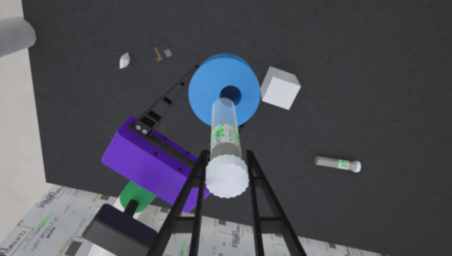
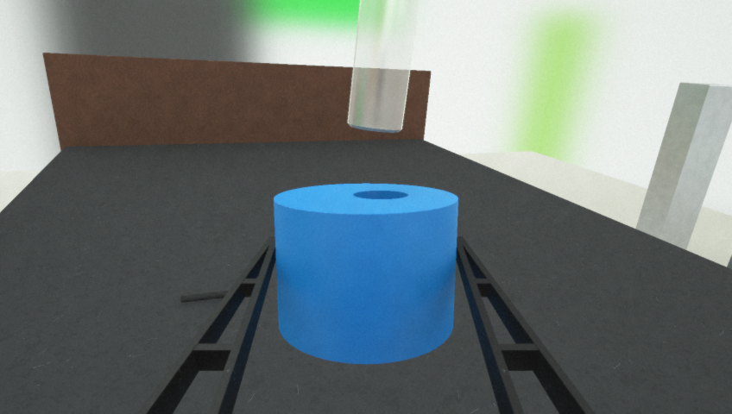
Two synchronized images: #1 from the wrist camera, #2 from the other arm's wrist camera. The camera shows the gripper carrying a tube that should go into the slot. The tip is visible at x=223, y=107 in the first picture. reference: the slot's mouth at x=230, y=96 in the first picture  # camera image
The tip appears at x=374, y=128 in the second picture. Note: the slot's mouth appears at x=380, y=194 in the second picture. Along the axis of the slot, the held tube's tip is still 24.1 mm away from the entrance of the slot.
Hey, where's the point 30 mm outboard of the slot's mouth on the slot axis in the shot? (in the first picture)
x=230, y=105

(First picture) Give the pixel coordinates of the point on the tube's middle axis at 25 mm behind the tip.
x=224, y=121

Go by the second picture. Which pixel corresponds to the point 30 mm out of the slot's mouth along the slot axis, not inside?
x=381, y=111

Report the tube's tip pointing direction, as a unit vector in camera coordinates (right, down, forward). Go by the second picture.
[-0.12, 0.95, 0.29]

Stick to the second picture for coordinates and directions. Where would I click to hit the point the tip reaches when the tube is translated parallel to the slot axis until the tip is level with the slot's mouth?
x=374, y=197

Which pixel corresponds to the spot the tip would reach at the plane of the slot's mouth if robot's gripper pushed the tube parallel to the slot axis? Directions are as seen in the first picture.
x=224, y=100

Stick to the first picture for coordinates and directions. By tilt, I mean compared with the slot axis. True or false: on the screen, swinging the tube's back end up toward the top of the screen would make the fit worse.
False

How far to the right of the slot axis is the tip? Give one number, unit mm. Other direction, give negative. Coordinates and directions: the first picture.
-6.1

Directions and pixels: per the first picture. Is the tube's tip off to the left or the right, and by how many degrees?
The left, 2°

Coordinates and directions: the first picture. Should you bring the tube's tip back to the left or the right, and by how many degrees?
The right, 2°

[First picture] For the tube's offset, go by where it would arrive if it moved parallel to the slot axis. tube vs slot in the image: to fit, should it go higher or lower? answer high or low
high

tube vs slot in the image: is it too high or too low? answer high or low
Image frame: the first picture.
low
